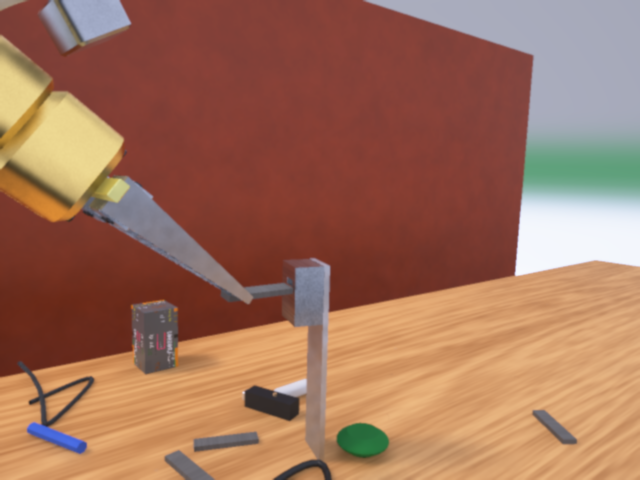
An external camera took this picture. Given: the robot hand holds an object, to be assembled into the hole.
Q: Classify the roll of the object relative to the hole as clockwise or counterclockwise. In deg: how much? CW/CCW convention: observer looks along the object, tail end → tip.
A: Unclear from this view: somewhere between 25.0° clockwise and 4.0° counterclockwise. I'd look again from closer, or from another side.

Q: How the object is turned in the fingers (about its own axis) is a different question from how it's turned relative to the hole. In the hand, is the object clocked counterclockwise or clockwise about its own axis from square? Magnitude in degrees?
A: Unclear from this view: probably between 18.0° clockwise and 11.0° counterclockwise. I'd look again from closer, or from another side.

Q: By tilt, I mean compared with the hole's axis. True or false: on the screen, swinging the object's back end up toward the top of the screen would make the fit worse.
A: False

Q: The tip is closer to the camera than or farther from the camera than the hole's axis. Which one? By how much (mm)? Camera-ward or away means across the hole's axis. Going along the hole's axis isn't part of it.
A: Unclear from this view: somewhere between 9.0 mm closer and 1.0 mm farther. A closer look or another angle would help.

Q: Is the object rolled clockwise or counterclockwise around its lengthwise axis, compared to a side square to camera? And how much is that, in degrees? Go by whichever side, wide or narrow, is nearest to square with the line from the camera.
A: Unclear from this view: probably between 30.0° clockwise and 1.0° clockwise. I'd look again from closer, or from another side.

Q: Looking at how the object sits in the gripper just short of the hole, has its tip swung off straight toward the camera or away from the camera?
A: Its tip has swung 17.0° away from the camera.

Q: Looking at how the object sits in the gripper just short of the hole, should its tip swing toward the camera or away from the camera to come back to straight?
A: Its tip should swing 17.0° toward the camera.
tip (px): (288, 288)
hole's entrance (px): (289, 282)
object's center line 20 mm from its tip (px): (263, 291)
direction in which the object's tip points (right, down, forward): [0.79, -0.04, 0.62]
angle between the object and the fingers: 37.3°
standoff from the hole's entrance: 1.9 mm
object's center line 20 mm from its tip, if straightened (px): (260, 290)
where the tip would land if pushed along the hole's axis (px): (290, 288)
